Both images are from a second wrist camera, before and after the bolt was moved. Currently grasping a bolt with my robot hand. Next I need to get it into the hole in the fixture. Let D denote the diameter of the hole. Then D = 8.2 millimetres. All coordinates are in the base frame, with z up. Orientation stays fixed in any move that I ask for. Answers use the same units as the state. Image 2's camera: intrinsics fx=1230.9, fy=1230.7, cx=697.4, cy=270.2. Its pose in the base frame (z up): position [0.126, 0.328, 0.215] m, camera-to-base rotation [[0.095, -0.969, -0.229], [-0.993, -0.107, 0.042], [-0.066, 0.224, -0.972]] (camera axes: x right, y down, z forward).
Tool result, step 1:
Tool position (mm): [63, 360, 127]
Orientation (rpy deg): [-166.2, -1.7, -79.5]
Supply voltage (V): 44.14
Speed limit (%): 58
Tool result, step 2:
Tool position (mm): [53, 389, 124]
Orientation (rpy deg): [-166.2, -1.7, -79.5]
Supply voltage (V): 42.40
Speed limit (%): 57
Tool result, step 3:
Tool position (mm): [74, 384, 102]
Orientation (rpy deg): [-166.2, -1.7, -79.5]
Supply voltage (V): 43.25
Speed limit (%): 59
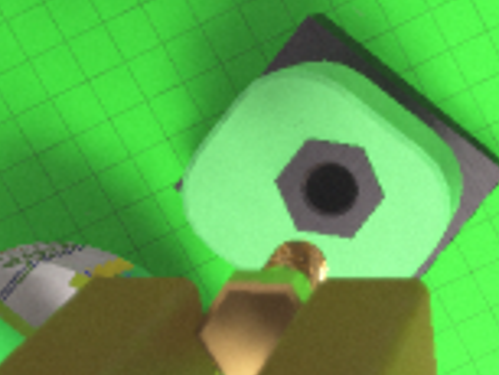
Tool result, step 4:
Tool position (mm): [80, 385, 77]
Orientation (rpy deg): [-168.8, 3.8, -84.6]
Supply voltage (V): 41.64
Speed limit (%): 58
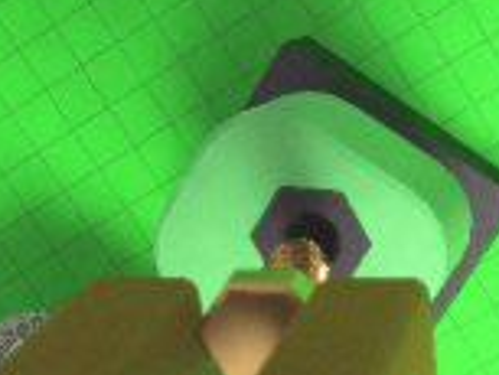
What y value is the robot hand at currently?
385

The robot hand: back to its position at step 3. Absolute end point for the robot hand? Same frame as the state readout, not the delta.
[74, 384, 102]

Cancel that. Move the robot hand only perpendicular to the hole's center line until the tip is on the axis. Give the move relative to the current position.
[0, 2, 0]

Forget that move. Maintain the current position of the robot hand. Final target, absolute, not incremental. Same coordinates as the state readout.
[80, 385, 77]
